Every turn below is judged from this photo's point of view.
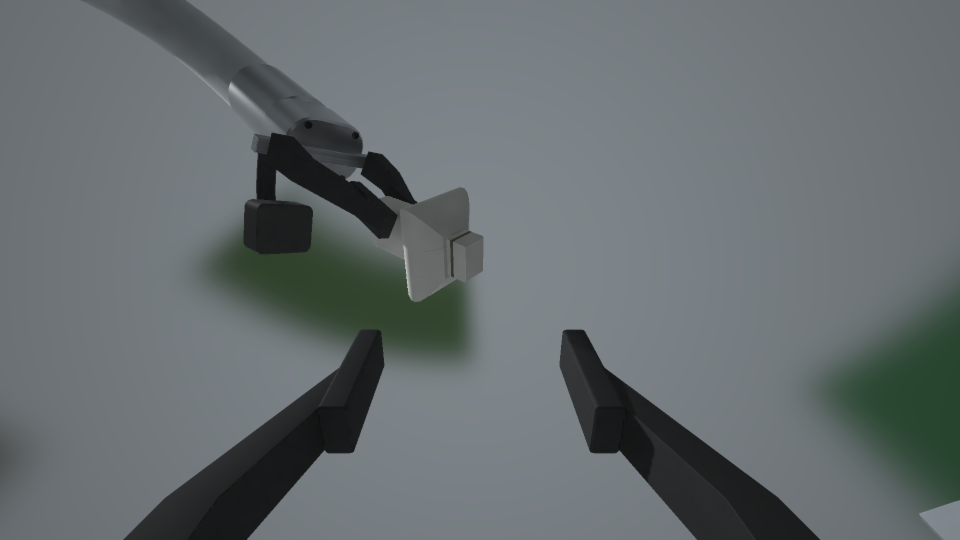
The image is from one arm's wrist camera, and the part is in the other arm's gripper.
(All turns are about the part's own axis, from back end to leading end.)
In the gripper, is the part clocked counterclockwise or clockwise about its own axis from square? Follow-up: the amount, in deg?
Counterclockwise, 20°

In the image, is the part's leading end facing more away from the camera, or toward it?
Toward
